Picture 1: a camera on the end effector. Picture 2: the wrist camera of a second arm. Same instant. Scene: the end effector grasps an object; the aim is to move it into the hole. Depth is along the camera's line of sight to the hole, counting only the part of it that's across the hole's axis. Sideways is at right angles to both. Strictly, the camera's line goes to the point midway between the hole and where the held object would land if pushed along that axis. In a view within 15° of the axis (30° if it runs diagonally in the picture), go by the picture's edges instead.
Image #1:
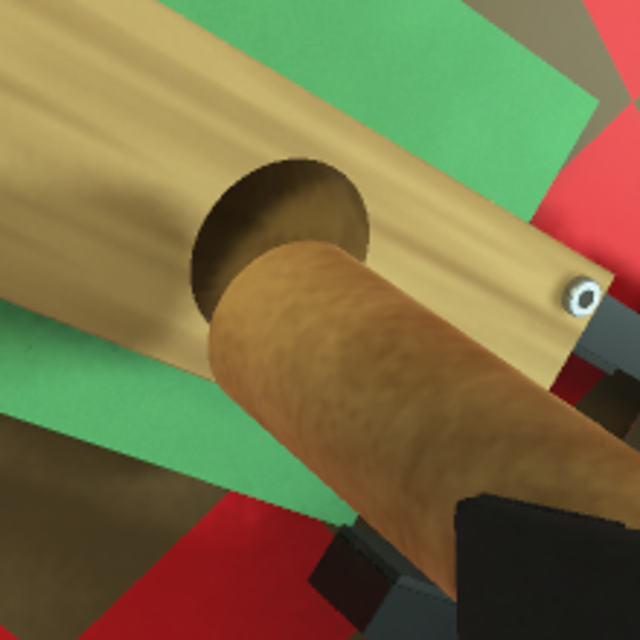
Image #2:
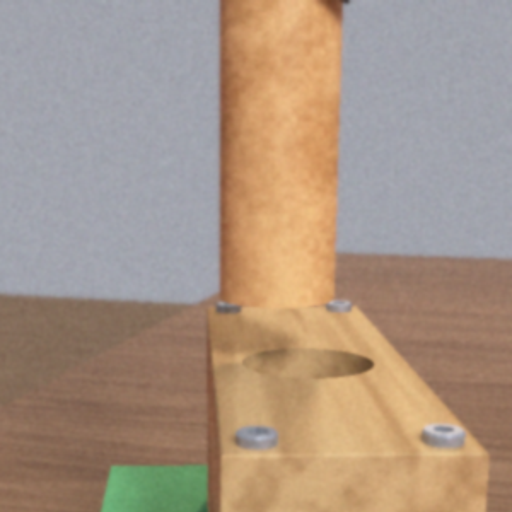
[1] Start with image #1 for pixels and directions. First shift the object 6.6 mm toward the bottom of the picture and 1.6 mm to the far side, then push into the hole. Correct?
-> No. That move goes the wrong way. Move the object 6.6 mm toward the top of the picture and 1.6 mm to the far side. Then guide it straight in.
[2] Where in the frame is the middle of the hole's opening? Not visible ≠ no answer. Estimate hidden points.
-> (283, 254)
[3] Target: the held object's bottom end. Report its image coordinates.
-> (291, 326)
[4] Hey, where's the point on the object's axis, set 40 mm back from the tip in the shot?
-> (481, 476)
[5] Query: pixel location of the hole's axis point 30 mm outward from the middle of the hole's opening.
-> (408, 345)
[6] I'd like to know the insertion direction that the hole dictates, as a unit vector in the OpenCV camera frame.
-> [-0.61, -0.33, 0.72]
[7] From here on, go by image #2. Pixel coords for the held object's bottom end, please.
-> (276, 297)
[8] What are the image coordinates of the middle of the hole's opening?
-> (307, 362)
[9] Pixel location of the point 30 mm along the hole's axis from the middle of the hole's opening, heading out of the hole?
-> (311, 209)
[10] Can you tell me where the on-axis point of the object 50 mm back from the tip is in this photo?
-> (280, 28)
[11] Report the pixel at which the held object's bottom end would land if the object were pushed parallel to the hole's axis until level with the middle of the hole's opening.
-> (275, 359)
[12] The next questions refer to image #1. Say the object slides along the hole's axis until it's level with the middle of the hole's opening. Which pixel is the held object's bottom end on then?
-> (243, 288)
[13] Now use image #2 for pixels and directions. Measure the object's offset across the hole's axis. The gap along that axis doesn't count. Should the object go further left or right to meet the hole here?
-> right
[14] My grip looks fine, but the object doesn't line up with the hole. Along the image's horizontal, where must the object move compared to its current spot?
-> To the right of it.
